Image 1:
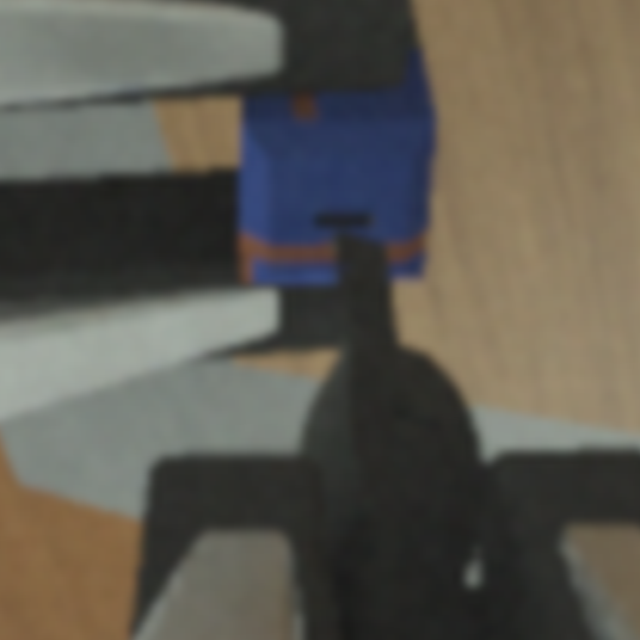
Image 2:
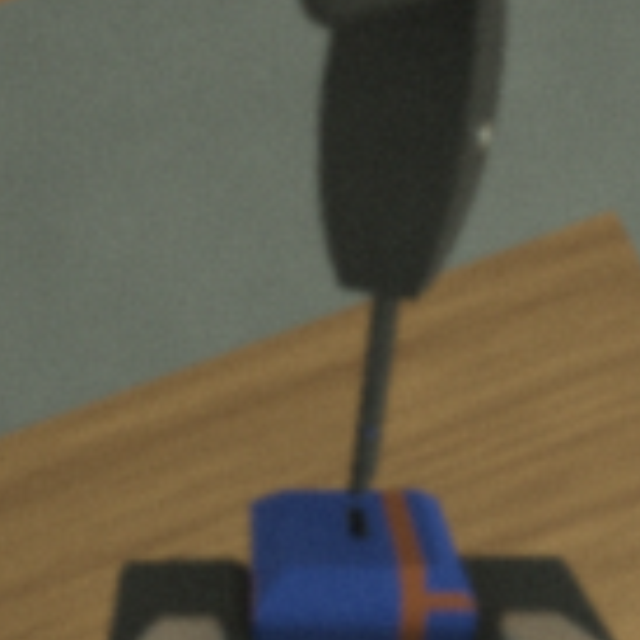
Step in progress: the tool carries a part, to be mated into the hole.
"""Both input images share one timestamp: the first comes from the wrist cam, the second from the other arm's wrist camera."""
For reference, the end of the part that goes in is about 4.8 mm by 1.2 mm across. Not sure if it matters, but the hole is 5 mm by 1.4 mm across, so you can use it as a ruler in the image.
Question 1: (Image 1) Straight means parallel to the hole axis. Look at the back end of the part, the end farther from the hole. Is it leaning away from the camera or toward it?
Away
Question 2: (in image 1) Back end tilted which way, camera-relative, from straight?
Away from the camera.
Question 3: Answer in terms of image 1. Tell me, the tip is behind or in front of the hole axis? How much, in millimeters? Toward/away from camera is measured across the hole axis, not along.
1 mm behind
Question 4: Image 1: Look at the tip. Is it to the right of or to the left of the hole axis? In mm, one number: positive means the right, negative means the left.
1
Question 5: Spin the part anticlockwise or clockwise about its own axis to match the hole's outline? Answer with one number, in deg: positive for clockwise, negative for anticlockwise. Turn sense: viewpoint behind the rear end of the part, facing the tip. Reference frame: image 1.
-22.8
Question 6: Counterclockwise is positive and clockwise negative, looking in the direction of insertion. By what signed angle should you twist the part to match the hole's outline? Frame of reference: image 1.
+22.8°
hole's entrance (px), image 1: (344, 220)
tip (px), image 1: (359, 241)
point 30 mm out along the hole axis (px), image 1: (370, 461)
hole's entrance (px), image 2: (357, 522)
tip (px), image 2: (362, 484)
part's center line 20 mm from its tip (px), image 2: (398, 211)
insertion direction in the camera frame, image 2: [0.00, 0.84, 0.55]
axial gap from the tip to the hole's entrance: 3 mm
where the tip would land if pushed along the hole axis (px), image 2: (360, 515)
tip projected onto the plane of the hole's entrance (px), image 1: (357, 223)
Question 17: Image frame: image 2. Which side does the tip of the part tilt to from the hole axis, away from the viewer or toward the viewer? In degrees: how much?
0.9 degrees toward
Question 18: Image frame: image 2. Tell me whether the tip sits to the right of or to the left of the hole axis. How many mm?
0 mm
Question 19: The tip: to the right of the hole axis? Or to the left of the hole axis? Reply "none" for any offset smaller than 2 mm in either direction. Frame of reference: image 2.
none
